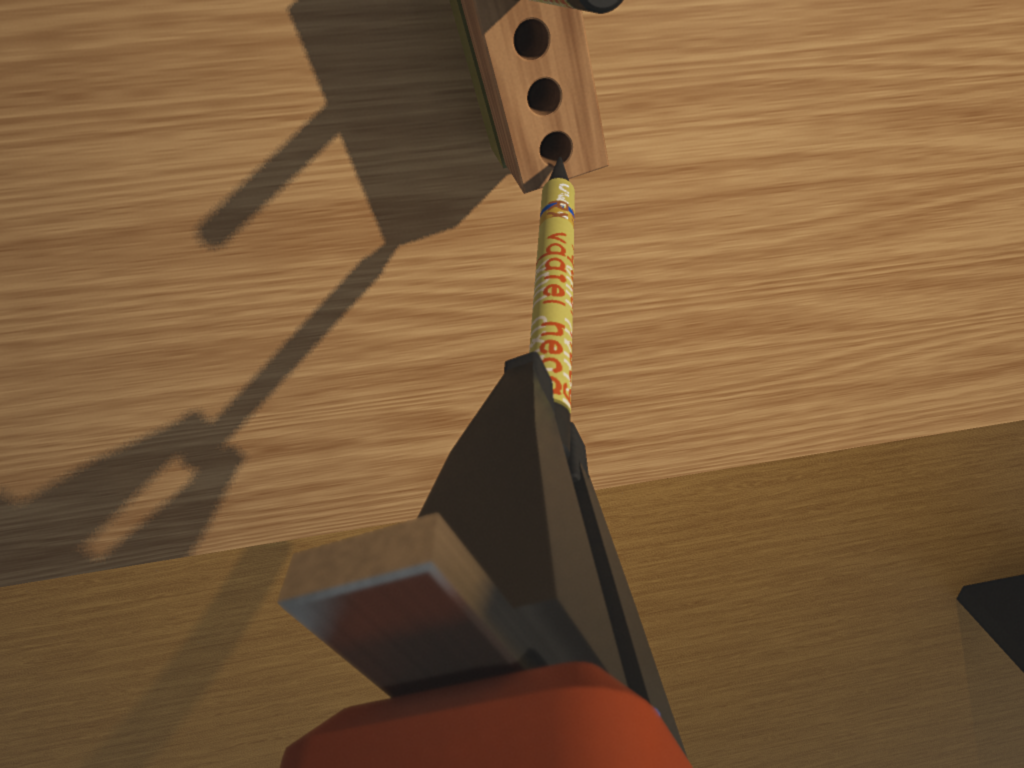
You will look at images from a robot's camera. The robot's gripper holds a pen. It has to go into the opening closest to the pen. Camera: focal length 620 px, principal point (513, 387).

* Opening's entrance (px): (555, 149)
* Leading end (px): (559, 158)
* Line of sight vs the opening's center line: 18 deg
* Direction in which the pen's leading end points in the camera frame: [0.07, -0.76, 0.65]
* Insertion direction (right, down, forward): [-0.17, -0.55, 0.82]
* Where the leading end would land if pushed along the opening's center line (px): (559, 158)
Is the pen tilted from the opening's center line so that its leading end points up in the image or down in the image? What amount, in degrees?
Up, 16 deg
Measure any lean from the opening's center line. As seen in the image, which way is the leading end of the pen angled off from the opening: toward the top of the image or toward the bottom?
top
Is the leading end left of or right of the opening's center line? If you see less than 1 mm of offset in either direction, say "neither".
Right
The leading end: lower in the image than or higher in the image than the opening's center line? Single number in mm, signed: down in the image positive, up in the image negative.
2.9
